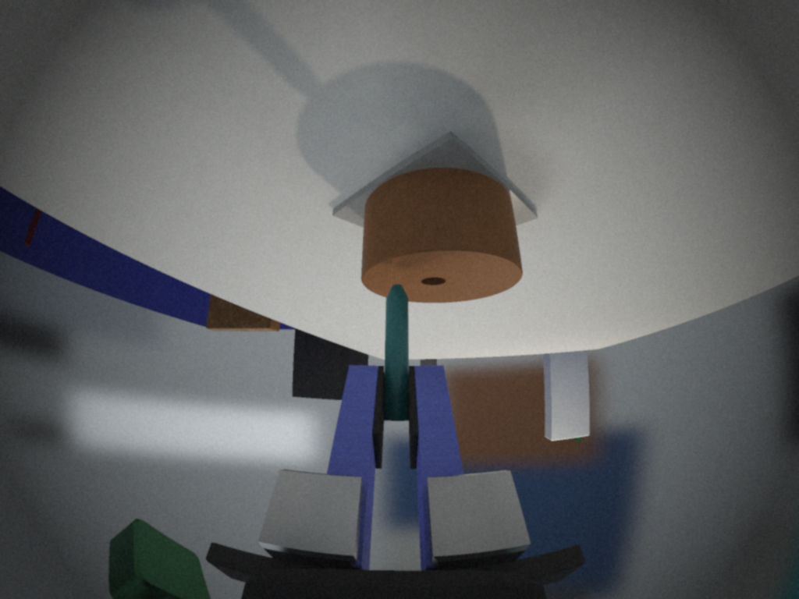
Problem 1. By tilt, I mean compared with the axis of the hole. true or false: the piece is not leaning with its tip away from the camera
false
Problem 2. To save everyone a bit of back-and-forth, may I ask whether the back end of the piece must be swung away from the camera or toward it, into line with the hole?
Away
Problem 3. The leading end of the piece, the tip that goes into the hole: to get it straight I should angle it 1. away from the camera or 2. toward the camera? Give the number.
2
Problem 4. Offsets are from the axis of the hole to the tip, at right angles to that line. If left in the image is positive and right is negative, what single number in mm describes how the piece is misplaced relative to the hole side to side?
+16.8 mm
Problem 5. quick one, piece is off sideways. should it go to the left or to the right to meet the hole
to the right
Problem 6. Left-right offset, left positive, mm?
16.8 mm
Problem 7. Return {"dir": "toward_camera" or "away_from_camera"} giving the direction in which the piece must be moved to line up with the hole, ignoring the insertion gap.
{"dir": "away_from_camera"}
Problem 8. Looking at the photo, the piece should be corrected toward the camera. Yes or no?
No
